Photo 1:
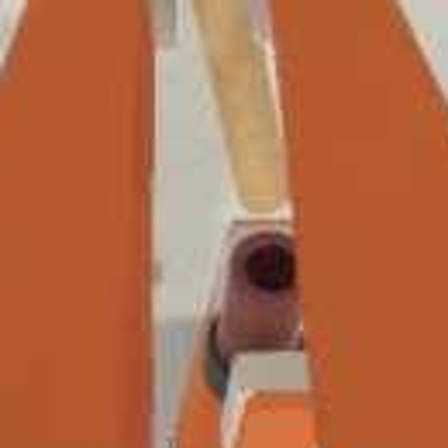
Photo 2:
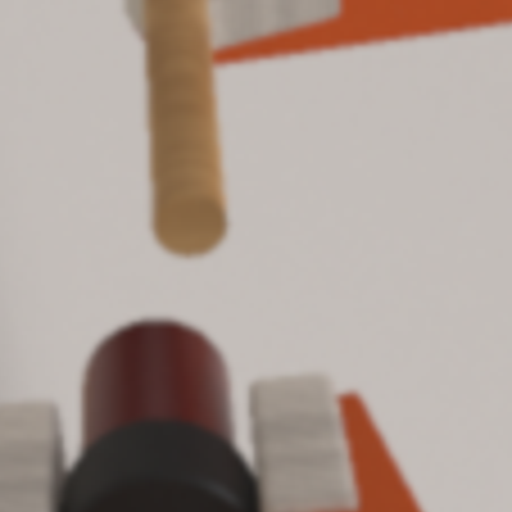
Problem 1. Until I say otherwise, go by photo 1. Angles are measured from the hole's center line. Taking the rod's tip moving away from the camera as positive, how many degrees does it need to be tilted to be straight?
-4°
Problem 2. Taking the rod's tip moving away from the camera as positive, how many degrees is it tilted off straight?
4°
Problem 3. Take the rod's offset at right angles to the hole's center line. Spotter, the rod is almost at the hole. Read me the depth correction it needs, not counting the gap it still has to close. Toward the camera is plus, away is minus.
-5.4 mm
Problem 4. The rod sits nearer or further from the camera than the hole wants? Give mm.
Nearer, 5.4 mm.
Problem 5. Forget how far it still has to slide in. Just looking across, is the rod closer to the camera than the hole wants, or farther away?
closer
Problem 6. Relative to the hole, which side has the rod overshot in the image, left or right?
Left
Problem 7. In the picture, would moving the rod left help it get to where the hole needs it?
No
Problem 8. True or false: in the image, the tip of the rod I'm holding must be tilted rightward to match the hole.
False
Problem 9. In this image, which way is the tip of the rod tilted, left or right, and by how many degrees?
Right, 12 degrees
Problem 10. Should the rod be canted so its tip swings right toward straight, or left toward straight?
Left
